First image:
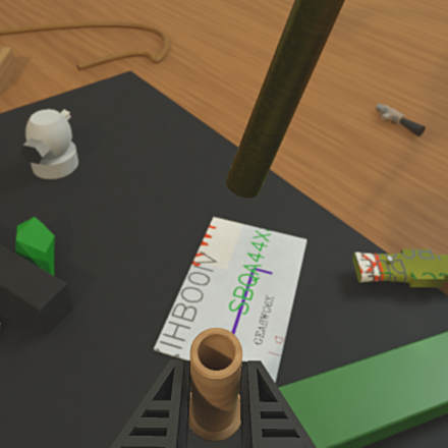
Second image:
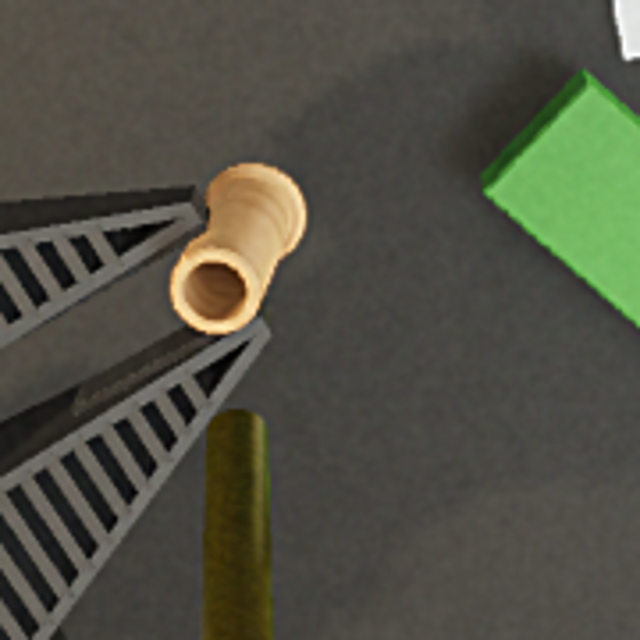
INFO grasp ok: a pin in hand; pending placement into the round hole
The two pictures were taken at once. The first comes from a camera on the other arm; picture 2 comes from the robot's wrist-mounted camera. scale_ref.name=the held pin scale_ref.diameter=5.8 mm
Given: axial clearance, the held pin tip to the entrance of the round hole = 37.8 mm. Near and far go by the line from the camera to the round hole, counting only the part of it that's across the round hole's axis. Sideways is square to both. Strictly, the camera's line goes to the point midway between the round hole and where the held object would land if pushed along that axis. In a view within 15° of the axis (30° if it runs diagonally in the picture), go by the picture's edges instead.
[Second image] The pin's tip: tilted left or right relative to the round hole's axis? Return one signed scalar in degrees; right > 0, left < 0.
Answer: -13
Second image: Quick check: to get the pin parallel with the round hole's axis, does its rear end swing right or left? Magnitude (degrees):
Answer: Left, 13 degrees
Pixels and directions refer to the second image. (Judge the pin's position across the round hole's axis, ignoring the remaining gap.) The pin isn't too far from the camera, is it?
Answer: No, it isn't.
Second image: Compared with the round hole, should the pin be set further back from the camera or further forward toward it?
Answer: Further back
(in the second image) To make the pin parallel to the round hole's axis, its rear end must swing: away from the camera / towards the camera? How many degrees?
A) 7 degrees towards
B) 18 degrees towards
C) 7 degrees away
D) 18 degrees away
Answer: A
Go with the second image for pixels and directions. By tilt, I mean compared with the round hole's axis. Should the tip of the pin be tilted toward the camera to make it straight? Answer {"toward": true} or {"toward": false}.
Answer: {"toward": false}
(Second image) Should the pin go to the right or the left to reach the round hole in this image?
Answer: The left
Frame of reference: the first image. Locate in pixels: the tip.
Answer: [243, 185]
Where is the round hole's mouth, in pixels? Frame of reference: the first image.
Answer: [216, 351]
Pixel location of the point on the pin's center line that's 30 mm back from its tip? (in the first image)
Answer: [313, 13]
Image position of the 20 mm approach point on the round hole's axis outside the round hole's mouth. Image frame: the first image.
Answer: [218, 293]
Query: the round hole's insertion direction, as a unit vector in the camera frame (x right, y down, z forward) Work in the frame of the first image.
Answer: [-0.03, 0.77, 0.64]
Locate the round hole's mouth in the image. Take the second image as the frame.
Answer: [214, 292]
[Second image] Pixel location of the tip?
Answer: [236, 434]
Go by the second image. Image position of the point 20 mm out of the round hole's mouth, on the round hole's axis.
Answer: [179, 363]
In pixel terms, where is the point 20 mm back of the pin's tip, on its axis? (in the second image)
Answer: [237, 582]
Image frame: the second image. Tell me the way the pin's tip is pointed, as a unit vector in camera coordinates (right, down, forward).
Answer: [-0.02, -0.51, 0.86]
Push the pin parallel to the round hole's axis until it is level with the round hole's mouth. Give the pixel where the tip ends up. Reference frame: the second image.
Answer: [293, 285]
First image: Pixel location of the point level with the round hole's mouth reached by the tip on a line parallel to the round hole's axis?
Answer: [233, 312]
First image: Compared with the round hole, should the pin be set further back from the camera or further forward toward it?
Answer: Further forward
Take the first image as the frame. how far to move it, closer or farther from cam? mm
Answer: closer, 8.6 mm
